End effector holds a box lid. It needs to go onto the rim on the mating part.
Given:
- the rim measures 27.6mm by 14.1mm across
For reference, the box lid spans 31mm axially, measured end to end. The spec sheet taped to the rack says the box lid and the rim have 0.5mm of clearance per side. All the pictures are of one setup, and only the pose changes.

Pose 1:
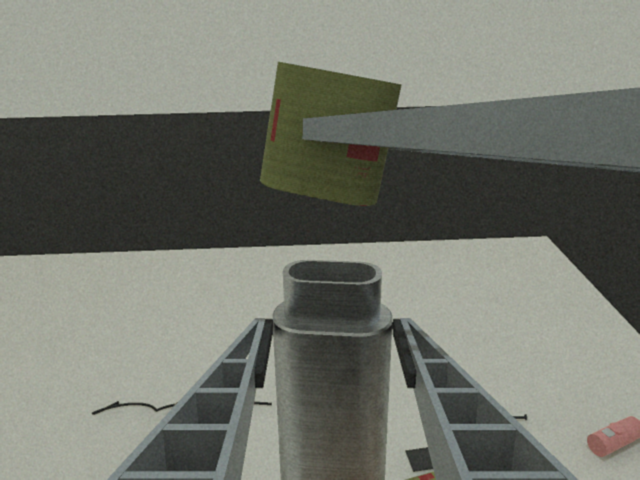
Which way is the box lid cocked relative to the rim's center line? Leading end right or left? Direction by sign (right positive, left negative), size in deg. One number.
-11
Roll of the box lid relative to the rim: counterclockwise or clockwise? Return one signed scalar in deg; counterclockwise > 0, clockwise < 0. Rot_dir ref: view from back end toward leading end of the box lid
-2
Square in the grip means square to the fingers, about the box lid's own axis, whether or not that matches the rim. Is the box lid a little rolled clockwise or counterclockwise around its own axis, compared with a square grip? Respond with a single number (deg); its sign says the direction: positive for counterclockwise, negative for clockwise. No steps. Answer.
2
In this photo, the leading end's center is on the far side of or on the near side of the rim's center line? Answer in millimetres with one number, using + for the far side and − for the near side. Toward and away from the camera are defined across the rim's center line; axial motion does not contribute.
3.3
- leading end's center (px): (318, 191)
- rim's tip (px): (332, 271)
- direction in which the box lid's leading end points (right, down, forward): [-0.18, 0.94, 0.28]
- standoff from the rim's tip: 22.3 mm

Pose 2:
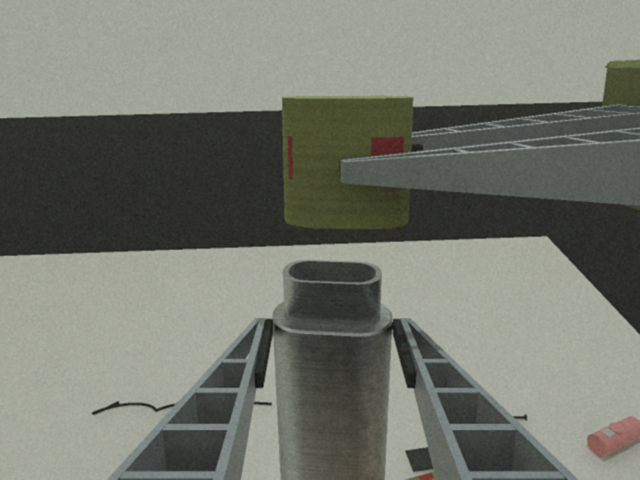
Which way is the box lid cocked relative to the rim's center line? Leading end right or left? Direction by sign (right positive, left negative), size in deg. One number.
0
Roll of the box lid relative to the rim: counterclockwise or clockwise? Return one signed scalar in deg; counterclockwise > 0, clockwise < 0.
0
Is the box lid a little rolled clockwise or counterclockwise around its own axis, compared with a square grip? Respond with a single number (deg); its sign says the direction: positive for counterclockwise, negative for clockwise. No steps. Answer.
-17
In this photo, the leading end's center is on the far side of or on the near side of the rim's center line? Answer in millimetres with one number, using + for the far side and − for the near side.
-4.6
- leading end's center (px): (346, 220)
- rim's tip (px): (332, 271)
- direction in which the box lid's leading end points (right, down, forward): [0.01, 0.96, 0.28]
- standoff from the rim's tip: 17.0 mm

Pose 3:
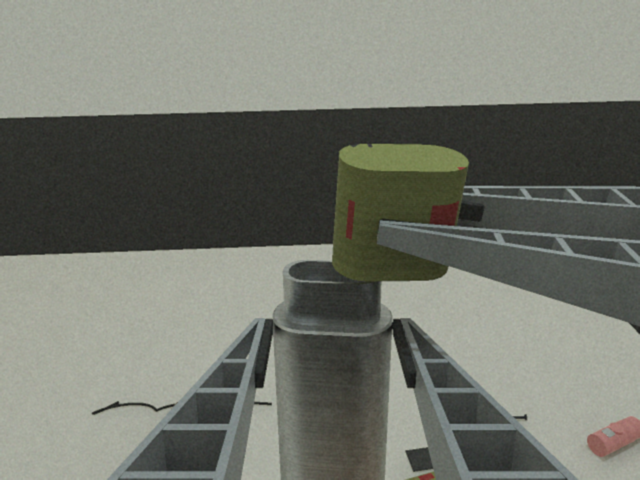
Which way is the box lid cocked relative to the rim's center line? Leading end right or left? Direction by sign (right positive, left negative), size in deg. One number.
-4
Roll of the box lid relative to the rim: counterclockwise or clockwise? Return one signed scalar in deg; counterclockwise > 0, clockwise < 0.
11
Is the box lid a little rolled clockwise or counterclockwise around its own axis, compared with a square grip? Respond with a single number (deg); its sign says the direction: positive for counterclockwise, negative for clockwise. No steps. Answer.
12
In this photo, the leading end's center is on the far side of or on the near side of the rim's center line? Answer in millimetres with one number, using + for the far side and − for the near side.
-0.6
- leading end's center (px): (389, 263)
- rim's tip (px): (332, 271)
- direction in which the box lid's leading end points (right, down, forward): [-0.05, 0.87, 0.49]
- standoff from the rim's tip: 3.2 mm
